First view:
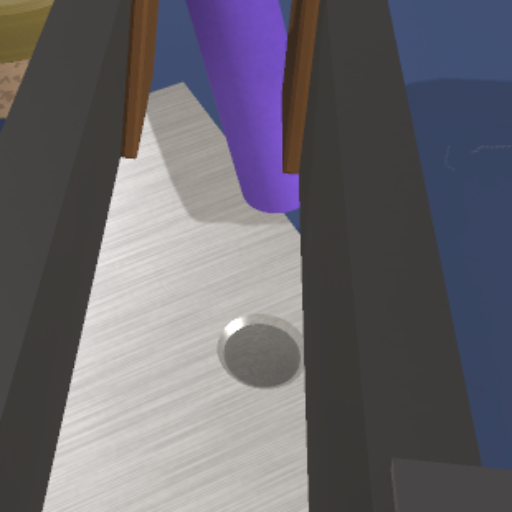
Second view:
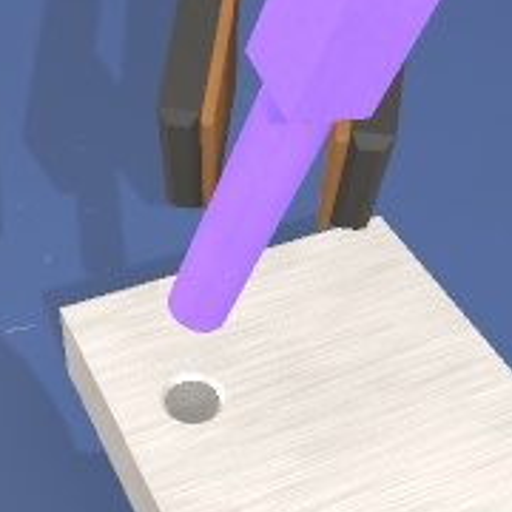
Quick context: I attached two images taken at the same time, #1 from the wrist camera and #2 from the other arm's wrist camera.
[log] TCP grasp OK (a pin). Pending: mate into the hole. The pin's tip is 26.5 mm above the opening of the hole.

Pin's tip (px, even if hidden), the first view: (283, 190)
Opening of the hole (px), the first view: (262, 350)
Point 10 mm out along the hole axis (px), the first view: (269, 303)
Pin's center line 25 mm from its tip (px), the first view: (240, 31)
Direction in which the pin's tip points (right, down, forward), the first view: [0.23, 0.74, 0.63]
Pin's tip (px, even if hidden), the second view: (194, 312)
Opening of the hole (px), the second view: (193, 398)
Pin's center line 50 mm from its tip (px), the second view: (333, 32)
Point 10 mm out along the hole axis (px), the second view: (194, 362)
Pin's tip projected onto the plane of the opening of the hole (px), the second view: (190, 415)
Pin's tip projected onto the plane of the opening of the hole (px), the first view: (263, 325)
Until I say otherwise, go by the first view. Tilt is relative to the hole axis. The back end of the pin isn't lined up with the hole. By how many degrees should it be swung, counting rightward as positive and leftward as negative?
+16°
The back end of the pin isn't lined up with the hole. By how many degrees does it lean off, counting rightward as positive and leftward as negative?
-16°
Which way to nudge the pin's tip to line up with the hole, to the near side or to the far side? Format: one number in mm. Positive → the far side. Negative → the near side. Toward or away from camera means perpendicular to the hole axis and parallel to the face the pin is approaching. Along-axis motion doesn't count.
-4
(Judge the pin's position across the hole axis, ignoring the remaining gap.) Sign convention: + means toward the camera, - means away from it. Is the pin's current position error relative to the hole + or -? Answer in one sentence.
The error is -.
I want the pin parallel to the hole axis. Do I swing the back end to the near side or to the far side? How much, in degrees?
0 degrees
